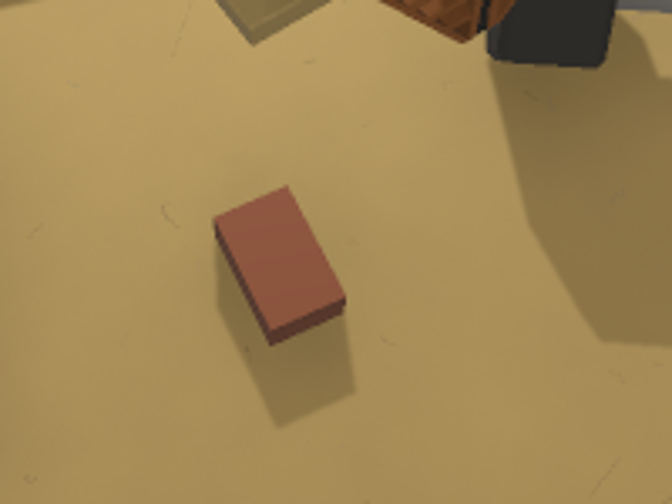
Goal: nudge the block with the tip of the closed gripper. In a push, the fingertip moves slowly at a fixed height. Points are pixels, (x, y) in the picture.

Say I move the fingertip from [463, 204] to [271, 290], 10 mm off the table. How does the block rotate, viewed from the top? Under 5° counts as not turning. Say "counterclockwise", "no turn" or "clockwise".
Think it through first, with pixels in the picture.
In the picture, it goes mostly left.
The center of mass is at [278, 265].
The push's line passes below the center of mass.
Pushing left, below the center of mass, turns it clockwise.
Answer: clockwise
